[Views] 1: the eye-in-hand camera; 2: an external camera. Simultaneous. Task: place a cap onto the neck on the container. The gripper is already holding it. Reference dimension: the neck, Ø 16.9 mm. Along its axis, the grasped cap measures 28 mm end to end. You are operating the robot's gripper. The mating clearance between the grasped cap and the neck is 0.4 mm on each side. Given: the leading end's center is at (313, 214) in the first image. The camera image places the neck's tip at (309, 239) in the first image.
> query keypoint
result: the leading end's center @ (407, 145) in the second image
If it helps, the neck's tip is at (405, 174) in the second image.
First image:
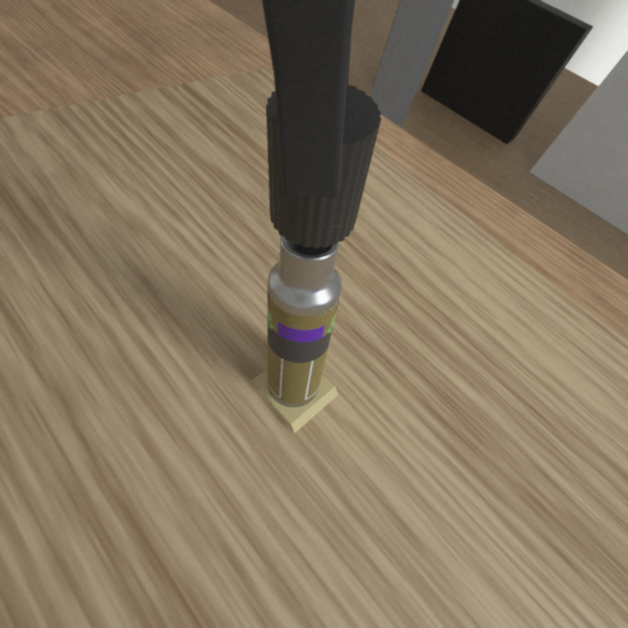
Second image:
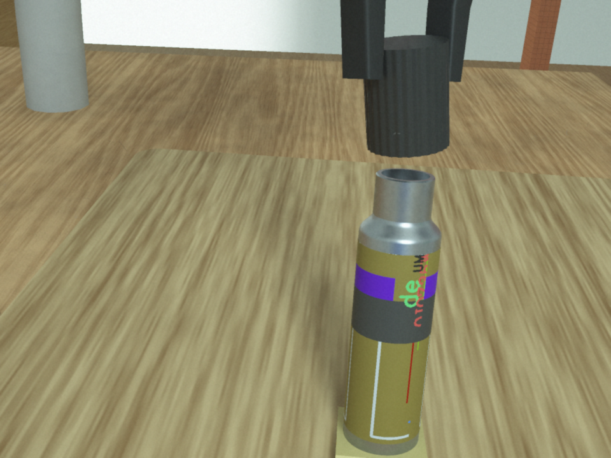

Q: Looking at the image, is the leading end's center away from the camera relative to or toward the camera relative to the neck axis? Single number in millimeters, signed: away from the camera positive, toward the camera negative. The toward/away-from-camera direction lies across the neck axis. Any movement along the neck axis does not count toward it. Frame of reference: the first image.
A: -0.4

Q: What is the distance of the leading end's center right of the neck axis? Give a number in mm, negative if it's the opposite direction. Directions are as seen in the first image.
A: 0.2

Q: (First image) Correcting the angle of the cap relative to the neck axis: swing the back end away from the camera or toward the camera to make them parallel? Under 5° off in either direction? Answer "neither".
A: Away
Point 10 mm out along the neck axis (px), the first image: (313, 209)
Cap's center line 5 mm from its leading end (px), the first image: (314, 200)
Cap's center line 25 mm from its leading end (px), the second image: (405, 54)
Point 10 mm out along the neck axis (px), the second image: (409, 139)
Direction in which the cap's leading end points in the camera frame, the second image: [0.08, 0.92, 0.39]
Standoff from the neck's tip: 8.6 mm
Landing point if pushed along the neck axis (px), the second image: (405, 174)
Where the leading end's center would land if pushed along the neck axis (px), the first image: (310, 240)

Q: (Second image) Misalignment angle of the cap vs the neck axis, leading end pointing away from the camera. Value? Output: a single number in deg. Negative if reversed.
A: 7
